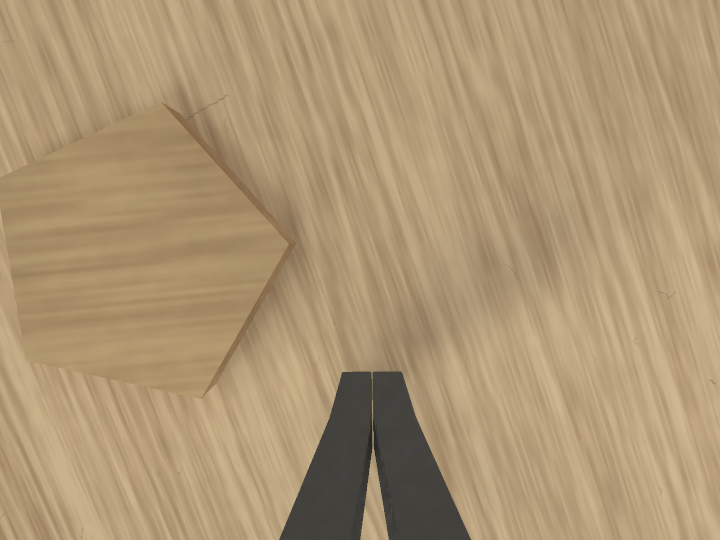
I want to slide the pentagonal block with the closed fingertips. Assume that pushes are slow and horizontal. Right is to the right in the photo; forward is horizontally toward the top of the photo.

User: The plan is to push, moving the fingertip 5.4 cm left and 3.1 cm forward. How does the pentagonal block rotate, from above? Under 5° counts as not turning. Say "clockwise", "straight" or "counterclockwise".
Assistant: straight
